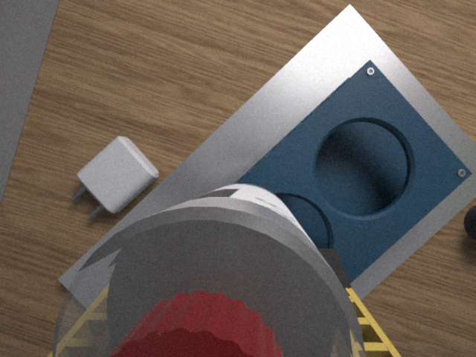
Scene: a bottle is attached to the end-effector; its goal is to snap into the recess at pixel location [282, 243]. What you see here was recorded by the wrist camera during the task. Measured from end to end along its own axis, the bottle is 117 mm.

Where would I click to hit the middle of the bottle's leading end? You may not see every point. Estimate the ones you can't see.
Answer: (242, 236)
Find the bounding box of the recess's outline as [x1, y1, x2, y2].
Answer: [235, 196, 330, 290]
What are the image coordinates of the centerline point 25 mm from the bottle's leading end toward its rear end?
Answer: (238, 249)
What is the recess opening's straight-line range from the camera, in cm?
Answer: 19.4 cm
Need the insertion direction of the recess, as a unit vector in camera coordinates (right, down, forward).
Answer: [0.00, -0.05, 1.00]
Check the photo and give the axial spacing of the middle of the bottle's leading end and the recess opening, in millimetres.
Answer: 32.7 mm
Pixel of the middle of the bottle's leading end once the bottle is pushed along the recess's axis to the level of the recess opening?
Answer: (242, 223)
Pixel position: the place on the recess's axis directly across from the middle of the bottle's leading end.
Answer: (290, 260)
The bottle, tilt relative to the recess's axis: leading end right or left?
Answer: Right
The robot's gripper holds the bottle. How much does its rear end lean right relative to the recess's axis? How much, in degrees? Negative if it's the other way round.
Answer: -3.1
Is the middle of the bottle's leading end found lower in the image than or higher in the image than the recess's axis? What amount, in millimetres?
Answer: Higher, 12.4 mm
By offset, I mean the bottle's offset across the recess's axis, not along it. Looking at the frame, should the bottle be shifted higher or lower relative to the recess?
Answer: Lower
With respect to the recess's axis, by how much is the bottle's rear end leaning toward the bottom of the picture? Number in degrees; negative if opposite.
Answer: -1.4
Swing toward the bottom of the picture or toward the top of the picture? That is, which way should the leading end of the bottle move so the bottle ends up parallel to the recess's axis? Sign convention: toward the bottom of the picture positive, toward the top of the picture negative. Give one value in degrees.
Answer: -1.4
